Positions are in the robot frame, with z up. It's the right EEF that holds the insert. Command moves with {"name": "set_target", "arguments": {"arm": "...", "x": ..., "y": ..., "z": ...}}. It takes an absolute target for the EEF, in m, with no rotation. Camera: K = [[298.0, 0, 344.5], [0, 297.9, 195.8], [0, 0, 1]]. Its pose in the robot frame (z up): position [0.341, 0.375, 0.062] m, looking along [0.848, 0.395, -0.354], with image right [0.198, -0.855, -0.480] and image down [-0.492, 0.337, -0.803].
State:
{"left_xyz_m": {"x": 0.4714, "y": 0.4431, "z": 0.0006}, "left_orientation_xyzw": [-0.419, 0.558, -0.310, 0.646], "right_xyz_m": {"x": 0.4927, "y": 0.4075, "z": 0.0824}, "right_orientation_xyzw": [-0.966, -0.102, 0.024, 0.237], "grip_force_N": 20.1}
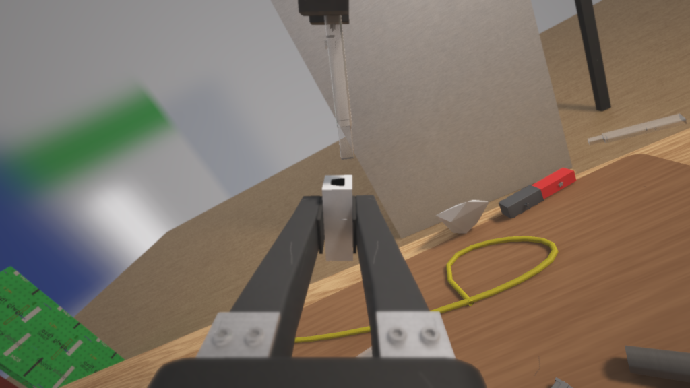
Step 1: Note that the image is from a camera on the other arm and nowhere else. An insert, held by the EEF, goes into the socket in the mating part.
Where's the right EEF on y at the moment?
0.4075 m
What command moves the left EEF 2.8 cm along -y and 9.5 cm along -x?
{"name": "set_target", "arguments": {"arm": "left", "x": 0.3764, "y": 0.4151, "z": 0.0006}}
